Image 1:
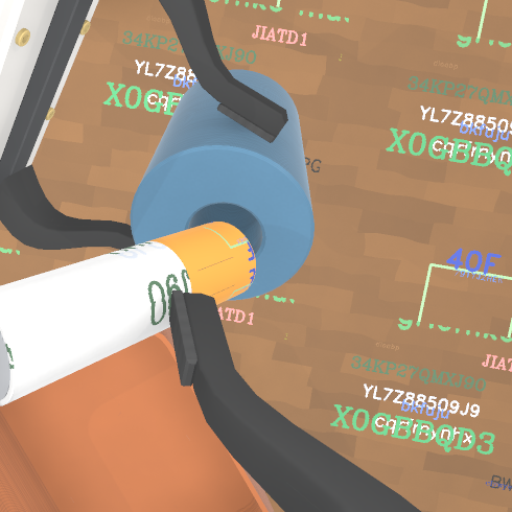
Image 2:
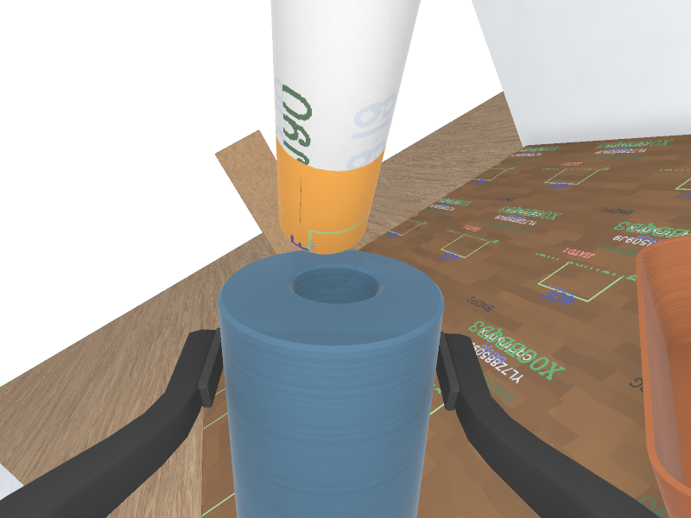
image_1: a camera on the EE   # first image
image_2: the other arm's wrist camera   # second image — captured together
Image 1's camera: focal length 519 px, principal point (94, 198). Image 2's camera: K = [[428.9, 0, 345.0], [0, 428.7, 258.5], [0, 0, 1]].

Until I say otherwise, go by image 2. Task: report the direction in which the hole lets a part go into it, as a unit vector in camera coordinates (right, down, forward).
[-0.03, 0.93, 0.37]
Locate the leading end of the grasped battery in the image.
(323, 219)
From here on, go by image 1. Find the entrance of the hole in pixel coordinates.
(224, 236)
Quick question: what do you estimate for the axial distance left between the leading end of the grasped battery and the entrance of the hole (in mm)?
14.6
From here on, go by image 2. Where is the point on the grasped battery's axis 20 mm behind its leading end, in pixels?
(330, 145)
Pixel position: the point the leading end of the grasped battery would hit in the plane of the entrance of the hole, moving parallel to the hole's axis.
(322, 282)
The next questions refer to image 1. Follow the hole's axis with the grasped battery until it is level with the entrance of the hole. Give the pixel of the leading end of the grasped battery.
(227, 227)
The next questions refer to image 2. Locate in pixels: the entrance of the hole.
(336, 281)
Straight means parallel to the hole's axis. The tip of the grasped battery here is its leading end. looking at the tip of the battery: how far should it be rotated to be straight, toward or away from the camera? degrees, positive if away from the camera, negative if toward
-34.8°
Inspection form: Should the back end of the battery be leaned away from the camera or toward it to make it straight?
The back end should be leaned 34.8° away from the camera.
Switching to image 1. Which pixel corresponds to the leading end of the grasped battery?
(223, 258)
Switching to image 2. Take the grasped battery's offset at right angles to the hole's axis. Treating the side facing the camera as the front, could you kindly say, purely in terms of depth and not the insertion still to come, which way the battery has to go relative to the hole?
Toward the back
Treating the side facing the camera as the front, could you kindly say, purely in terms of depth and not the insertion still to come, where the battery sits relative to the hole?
In front of it
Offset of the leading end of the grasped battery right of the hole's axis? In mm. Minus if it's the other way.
-3.0
